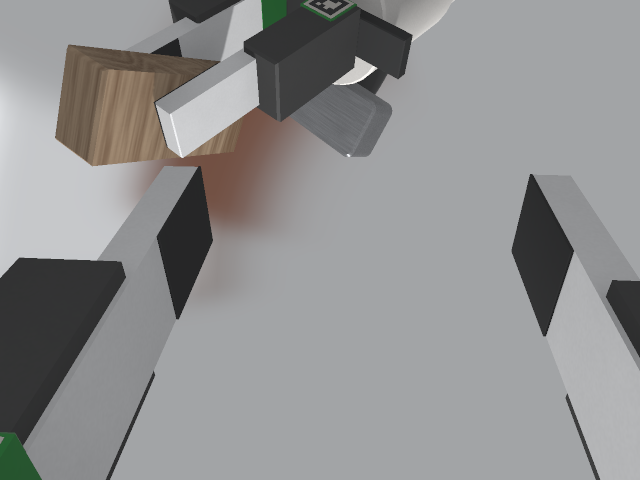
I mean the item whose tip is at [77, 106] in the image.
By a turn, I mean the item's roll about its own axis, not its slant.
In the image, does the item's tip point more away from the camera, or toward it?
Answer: toward
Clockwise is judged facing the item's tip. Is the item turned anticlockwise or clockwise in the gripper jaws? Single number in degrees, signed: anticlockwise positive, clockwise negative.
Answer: 3
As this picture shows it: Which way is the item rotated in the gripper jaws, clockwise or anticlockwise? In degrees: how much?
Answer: anticlockwise, 3°
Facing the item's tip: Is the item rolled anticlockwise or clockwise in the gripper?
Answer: anticlockwise
